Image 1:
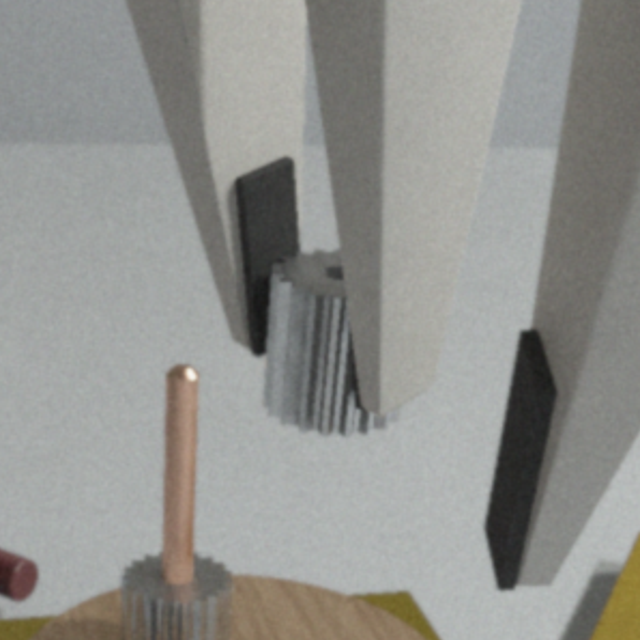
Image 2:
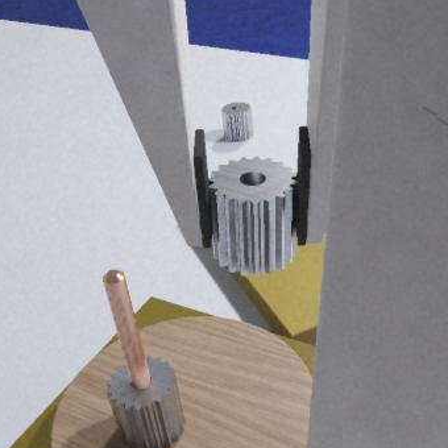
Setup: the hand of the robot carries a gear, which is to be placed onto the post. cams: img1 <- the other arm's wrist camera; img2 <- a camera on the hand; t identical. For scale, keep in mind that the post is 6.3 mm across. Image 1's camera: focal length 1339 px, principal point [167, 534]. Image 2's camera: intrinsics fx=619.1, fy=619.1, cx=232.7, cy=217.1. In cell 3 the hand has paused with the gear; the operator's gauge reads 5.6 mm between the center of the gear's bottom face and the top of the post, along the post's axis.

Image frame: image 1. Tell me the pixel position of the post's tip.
[182, 366]

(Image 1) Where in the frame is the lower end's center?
[331, 406]

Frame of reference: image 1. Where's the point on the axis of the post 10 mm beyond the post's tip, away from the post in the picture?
[184, 314]

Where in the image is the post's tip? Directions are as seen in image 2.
[112, 273]

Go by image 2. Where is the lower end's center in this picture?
[254, 249]

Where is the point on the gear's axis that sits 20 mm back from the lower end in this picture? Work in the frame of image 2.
[252, 187]

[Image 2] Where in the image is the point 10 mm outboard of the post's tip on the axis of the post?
[105, 244]

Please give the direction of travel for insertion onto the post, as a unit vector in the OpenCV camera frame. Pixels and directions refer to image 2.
[0.10, 0.83, 0.55]

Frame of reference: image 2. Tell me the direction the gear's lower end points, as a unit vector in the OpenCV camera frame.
[0.04, 0.81, 0.58]

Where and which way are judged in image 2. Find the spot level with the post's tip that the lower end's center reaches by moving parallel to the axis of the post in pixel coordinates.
[256, 266]

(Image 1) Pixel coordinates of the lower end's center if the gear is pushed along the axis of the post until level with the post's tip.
[328, 438]

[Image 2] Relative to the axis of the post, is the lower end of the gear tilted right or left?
Left

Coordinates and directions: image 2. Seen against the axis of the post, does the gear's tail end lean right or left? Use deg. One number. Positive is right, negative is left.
3

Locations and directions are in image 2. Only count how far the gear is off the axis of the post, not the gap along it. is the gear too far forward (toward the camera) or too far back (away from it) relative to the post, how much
too far forward, 9 mm

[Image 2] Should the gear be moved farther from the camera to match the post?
Yes

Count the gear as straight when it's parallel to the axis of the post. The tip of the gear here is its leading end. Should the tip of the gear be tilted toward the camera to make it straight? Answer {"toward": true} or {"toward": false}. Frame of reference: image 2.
{"toward": true}

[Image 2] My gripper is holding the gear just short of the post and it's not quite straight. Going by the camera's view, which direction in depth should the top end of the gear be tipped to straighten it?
Away from the camera

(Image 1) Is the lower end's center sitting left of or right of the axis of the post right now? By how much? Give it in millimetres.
Right, 26 mm

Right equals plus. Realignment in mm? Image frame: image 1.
-26 mm

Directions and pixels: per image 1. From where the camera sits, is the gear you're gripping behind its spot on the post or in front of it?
In front
